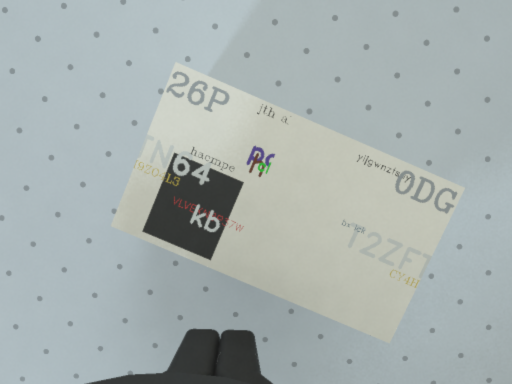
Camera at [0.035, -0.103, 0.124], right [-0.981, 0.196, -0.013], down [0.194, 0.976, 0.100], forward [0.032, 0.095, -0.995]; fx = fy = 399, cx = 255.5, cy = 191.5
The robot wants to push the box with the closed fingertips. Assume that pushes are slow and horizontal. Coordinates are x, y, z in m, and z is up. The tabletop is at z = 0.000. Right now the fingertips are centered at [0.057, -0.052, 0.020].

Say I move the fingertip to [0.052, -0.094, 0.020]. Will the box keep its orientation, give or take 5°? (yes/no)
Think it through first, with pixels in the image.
The push goes from [220, 350] to [206, 200].
In the image, it goes mostly up.
The center of mass is at [282, 198].
The push's line passes left of the center of mass.
Pushing up, left of the center of mass, turns it clockwise.
Answer: no

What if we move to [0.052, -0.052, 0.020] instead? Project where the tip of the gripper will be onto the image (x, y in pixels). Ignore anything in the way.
[235, 347]
